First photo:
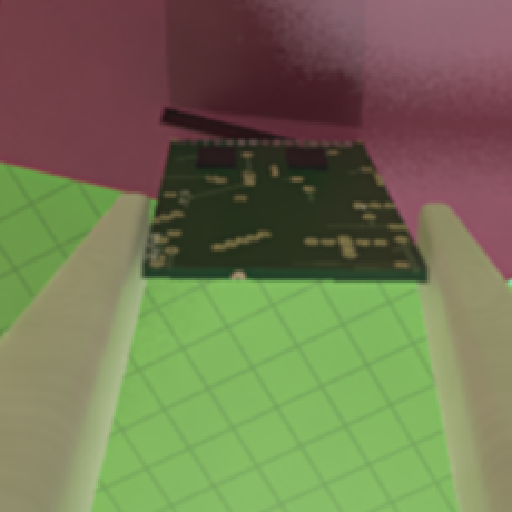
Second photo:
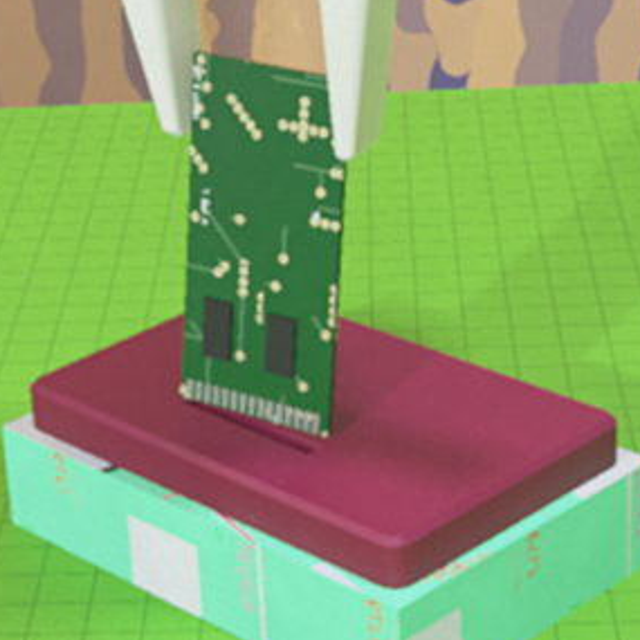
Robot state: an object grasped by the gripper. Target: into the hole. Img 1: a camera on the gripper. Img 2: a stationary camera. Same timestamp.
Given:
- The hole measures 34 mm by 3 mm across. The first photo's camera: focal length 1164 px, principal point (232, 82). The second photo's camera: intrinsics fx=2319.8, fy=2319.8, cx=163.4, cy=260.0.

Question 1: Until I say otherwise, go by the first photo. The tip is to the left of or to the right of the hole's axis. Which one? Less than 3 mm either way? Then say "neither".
neither

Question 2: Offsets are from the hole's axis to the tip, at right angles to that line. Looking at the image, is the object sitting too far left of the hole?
No

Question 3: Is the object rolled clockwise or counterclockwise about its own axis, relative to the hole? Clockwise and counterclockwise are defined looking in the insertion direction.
Counterclockwise

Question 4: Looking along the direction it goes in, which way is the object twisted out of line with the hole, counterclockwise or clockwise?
It's twisted 13° counterclockwise out of line.

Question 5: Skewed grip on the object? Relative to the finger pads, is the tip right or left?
Left

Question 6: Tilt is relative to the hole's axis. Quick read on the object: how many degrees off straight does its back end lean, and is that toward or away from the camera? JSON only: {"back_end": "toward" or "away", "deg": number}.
{"back_end": "toward", "deg": 7}

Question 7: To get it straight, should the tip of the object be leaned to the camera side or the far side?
Lean it 7° to the camera side.

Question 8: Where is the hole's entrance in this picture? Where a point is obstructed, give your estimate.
(258, 138)

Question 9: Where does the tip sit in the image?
(266, 144)

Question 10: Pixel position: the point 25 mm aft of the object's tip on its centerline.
(271, 180)

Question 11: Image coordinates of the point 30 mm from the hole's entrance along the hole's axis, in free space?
(255, 205)

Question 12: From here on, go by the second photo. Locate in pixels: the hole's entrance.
(250, 423)

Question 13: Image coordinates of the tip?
(254, 415)

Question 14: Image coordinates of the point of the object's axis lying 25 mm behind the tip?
(260, 290)

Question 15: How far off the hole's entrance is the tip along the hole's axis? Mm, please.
2.2 mm

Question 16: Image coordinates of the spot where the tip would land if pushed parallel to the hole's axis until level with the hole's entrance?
(255, 425)

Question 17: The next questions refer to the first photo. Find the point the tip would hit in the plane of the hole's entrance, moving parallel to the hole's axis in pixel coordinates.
(266, 140)
